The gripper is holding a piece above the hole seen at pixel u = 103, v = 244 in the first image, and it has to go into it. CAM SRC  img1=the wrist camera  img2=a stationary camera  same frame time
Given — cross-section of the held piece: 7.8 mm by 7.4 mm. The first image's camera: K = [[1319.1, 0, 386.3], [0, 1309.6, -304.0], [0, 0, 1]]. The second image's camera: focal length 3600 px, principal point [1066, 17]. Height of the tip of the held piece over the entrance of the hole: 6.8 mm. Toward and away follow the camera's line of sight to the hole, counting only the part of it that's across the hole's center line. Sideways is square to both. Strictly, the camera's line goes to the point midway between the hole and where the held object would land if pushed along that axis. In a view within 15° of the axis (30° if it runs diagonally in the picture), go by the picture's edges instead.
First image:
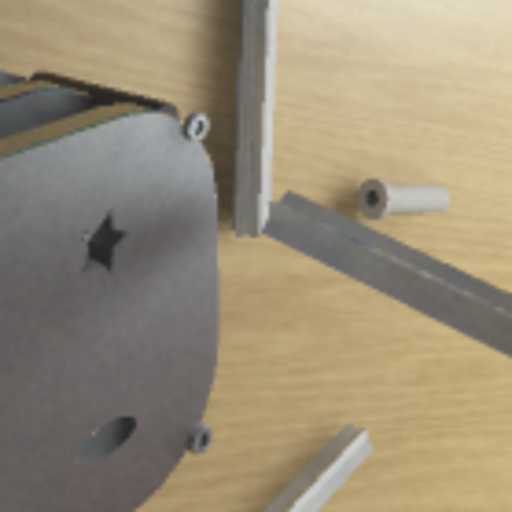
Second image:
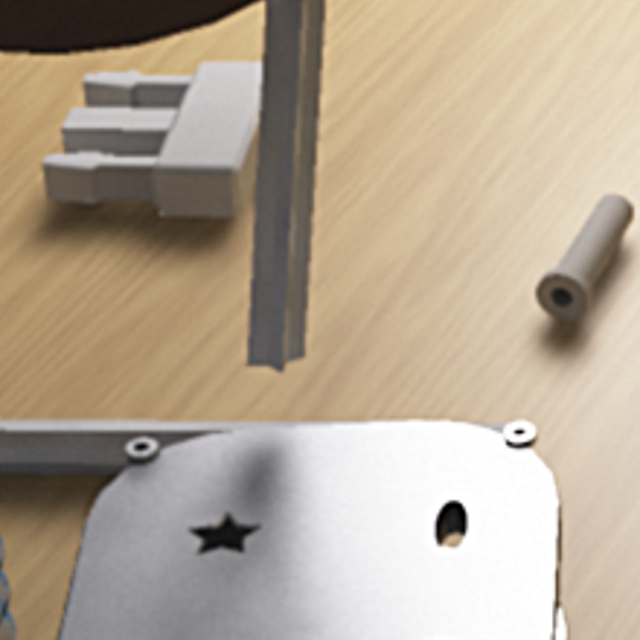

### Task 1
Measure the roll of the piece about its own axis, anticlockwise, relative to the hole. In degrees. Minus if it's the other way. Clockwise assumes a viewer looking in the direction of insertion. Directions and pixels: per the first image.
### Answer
-14

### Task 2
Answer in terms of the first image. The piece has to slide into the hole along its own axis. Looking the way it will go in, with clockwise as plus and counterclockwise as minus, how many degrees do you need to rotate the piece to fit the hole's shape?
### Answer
-14°

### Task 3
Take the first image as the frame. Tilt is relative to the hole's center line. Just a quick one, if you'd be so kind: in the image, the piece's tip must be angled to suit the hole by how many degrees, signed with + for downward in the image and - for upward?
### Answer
+7°

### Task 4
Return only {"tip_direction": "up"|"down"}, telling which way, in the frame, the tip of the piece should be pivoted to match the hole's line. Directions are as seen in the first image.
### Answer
{"tip_direction": "down"}

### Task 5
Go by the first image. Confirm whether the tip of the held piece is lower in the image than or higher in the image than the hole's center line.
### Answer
higher

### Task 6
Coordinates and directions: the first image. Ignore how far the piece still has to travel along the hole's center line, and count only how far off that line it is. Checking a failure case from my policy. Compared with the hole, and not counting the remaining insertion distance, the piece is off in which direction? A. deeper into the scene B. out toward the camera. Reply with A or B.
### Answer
A
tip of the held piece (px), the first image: [277, 214]
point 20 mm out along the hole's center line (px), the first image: [203, 280]
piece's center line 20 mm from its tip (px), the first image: [376, 263]
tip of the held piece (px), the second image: [272, 356]
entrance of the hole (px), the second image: [223, 534]
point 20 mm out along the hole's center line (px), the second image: [208, 402]
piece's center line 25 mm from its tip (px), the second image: [281, 195]
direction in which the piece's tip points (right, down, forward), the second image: [-0.15, 0.87, 0.47]
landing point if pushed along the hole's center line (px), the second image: [277, 399]
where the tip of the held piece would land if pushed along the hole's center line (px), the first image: [246, 205]

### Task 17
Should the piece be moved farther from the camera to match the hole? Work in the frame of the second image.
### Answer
No

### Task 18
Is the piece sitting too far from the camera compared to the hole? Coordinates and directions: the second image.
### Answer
Yes
